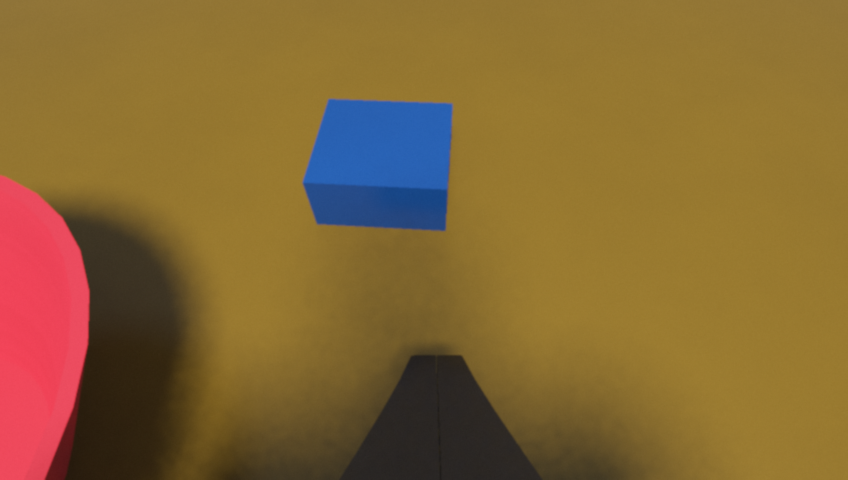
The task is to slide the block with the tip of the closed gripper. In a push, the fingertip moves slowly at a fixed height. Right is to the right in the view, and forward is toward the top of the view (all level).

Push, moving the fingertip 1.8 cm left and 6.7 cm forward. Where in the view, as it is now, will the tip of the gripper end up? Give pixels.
[384, 179]

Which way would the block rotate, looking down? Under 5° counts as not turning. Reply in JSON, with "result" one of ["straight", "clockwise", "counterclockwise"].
{"result": "straight"}
